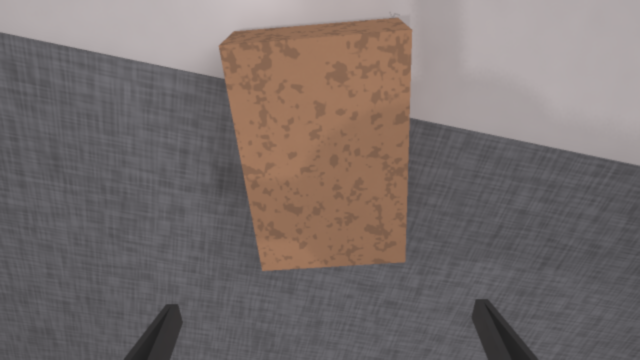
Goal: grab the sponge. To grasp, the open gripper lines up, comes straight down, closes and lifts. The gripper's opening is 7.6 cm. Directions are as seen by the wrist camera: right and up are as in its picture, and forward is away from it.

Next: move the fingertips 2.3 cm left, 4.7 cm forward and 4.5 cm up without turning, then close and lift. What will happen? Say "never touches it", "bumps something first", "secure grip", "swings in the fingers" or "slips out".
bumps something first

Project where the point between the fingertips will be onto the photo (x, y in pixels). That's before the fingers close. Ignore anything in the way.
(263, 150)

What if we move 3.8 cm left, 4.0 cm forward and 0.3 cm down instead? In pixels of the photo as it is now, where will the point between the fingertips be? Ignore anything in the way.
(219, 283)

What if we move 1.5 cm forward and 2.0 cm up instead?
(325, 228)

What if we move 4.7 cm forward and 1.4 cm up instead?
(324, 234)

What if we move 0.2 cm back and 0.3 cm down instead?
(326, 326)

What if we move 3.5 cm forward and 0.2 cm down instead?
(324, 283)
